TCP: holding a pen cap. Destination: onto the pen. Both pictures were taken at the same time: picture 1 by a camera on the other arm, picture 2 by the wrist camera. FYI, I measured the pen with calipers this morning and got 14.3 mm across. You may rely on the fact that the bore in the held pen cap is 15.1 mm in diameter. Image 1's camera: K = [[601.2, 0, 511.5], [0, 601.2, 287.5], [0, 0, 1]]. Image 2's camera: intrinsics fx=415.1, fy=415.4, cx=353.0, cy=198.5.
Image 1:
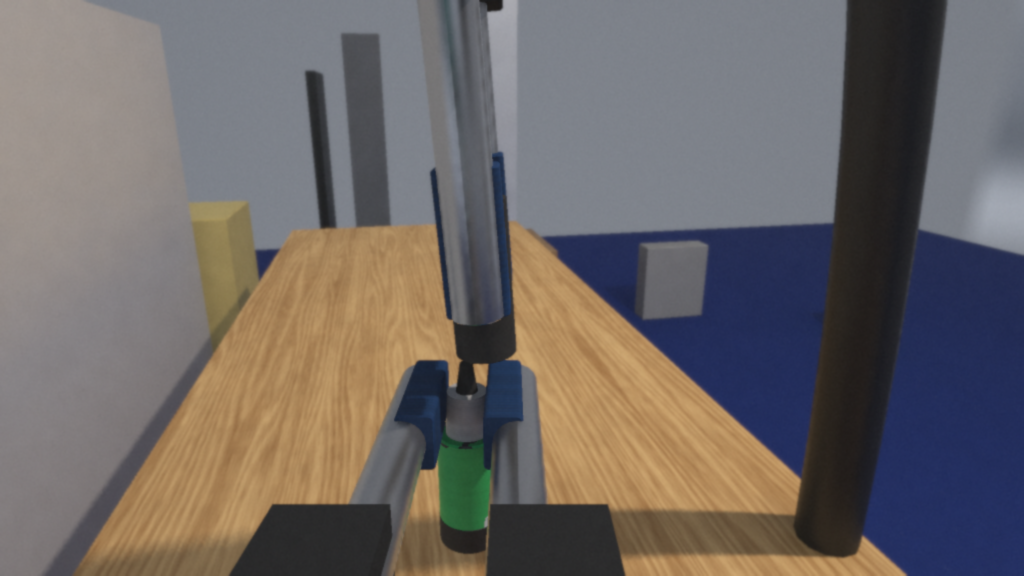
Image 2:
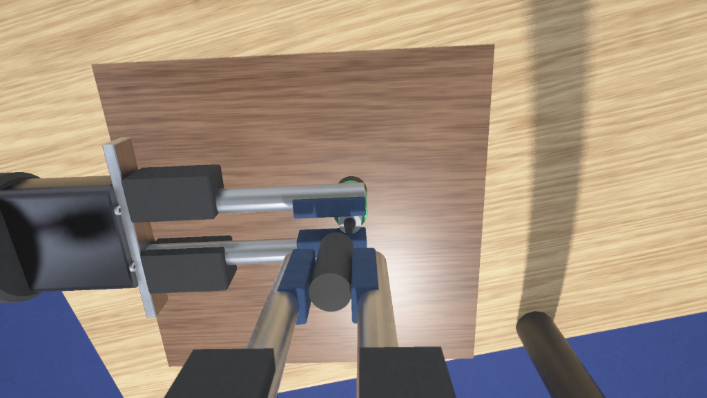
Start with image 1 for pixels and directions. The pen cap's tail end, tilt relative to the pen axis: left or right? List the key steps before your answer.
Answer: Leading end at (486, 351)
10 mm back along its center line: (483, 320)
If it were straight, that would be at (486, 320)
The difference has a component of 2.2 px left
At about 3.38 px/mm, that's 2.2 / 3.38 = 0.7 mm
Its tail end leans asin(0.7 / 10) = 4° that way, so its leading end points right
Answer: left
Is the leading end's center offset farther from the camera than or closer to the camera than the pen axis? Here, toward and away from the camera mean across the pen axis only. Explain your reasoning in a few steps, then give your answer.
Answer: Image 1: leading end at (486, 351), pen at (466, 362)
Image 2: leading end at (336, 248), pen at (349, 230)
Let g be the gap along the axis, d the offset away from image 1's camera, and s the offset to the right in image 1
s ≈ 6.3 mm
In image 1 it looks 3.2 mm out along the axis: 0.91 g + 0.42 d - 0.01 s = 3.2
In image 2 it looks -6.1 mm across the axis (right is positive): 0.99 d + 0.16 s = -6.1
Solving: g = 6.9 mm, d = -7.2 mm
Answer: closer
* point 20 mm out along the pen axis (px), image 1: (464, 303)
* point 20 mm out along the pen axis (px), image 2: (348, 247)
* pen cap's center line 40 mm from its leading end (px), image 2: (331, 285)
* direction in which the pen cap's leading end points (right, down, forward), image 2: [0.02, -0.29, 0.96]
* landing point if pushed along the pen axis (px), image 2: (337, 242)
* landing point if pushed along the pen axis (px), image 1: (486, 372)
